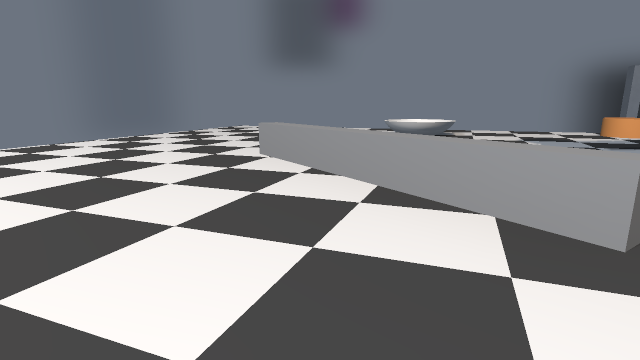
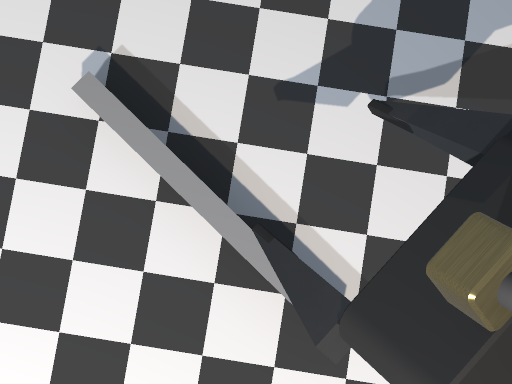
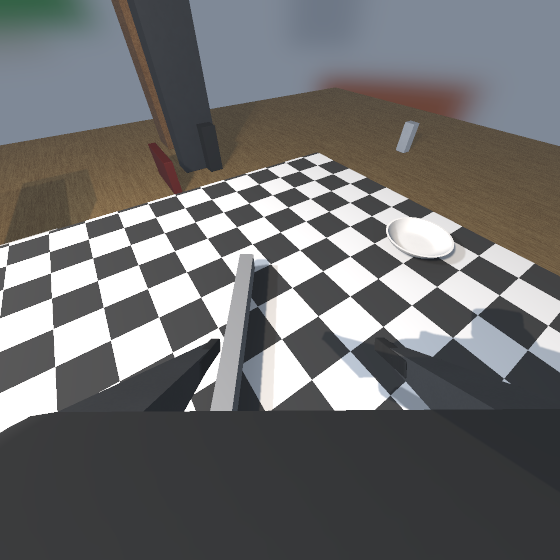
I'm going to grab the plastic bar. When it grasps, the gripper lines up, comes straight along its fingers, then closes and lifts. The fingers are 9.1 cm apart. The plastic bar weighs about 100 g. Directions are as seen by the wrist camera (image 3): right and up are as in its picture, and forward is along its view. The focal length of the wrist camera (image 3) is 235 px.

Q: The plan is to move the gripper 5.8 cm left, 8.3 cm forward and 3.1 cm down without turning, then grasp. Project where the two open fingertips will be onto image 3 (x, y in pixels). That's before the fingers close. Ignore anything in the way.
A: (181, 353) and (277, 352)

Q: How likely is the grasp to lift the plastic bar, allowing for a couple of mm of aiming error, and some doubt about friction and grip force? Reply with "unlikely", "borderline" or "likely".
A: likely

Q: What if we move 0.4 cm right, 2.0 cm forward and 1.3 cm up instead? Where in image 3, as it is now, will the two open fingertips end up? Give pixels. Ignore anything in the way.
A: (234, 317) and (368, 316)

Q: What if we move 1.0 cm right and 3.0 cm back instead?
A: (226, 362) and (422, 361)

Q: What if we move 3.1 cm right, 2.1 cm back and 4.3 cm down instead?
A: (272, 441) and (454, 440)

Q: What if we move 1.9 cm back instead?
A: (210, 355) and (389, 354)

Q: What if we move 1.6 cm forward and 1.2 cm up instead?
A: (226, 319) and (364, 318)

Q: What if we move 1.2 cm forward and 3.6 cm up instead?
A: (225, 283) and (366, 282)

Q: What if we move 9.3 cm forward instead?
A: (244, 319) and (336, 318)

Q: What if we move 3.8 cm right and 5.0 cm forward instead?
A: (283, 327) and (396, 327)
